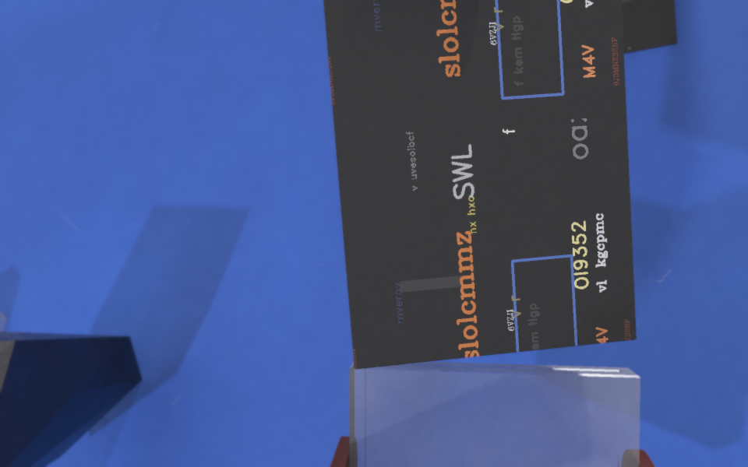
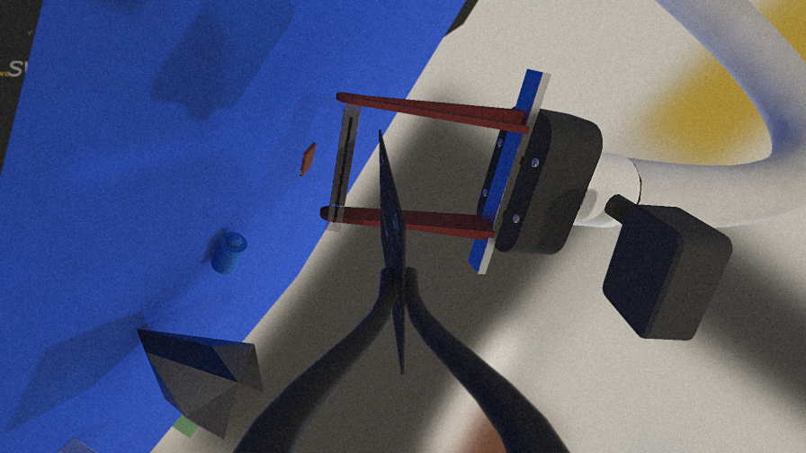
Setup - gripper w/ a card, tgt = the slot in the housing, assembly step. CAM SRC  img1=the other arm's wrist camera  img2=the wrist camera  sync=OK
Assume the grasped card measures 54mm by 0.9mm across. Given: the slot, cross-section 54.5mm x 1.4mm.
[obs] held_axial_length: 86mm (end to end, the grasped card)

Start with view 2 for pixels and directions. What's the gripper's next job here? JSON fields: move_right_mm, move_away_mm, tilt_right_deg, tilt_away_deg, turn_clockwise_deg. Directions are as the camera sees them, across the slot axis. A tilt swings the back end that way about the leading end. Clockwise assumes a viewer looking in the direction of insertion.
{"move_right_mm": -18.5, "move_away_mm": -1.5, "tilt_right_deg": -4, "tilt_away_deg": -5, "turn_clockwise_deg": 12}
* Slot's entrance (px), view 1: (489,367)
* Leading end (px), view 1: (497,353)
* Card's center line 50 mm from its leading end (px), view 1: (480,83)
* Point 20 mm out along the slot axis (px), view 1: (490,275)
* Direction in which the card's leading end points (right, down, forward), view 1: [0.08, 0.99, 0.08]
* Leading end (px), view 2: (380,186)
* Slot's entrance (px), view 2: (341,174)
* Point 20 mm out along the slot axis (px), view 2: (338,189)
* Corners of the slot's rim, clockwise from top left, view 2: (349,119), (352,119), (335,224), (332,224)
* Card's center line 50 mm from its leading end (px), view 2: (391,243)
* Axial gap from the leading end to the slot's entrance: 7 mm
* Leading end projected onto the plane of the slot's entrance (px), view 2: (380,181)
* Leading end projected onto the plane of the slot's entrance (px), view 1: (497,390)
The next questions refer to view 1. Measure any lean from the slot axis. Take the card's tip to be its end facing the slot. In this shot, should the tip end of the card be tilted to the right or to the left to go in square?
It should be tilted to the left.
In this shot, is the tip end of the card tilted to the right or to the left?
It's tilted to the right.
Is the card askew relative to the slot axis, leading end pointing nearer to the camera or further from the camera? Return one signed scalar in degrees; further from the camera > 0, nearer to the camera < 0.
5
